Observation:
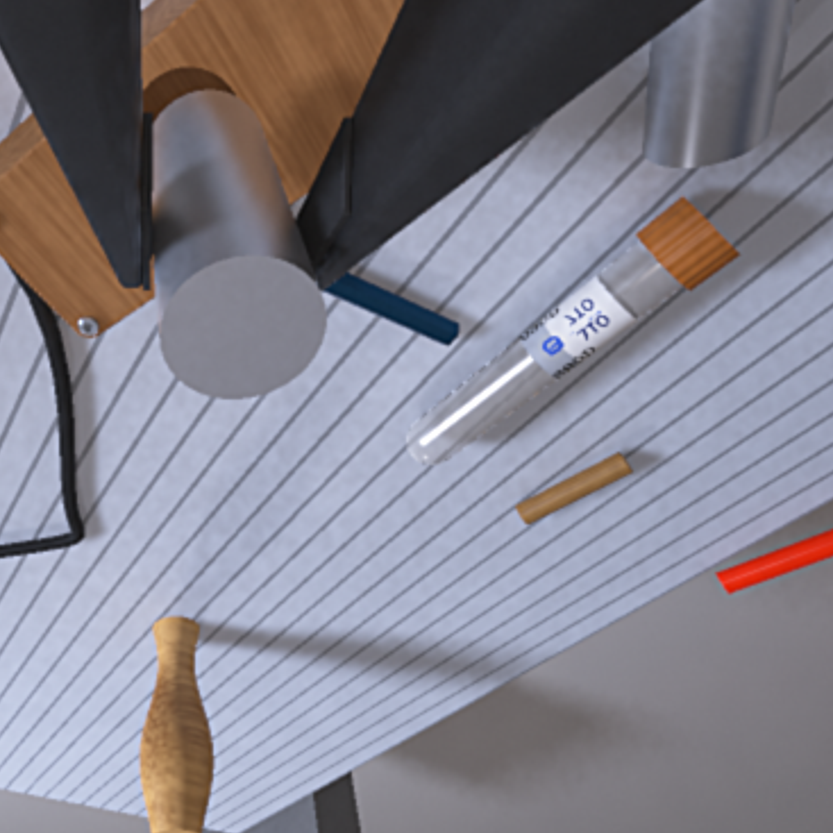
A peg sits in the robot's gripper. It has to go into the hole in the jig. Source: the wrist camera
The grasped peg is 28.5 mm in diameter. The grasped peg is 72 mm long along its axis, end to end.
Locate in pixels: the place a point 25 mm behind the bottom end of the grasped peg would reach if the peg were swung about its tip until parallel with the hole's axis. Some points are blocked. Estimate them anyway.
(208, 206)
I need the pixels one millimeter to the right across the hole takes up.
4.0
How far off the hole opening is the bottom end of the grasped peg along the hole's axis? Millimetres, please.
18.0 mm
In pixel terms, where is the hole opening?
(186, 130)
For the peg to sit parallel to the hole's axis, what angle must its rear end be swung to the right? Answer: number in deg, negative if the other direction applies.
-3
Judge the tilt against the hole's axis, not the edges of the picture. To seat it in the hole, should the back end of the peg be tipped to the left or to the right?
left
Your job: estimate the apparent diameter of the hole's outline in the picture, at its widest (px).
121
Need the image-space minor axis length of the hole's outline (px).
113
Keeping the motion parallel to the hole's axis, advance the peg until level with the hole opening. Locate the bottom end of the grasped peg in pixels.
(203, 126)
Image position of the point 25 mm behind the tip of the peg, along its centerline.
(215, 205)
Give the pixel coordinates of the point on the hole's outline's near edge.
(183, 67)
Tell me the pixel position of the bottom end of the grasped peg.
(205, 156)
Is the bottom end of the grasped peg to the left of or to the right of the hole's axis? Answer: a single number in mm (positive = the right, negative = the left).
+4.2
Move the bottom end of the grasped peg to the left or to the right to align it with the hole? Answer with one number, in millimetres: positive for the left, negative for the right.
+4.2
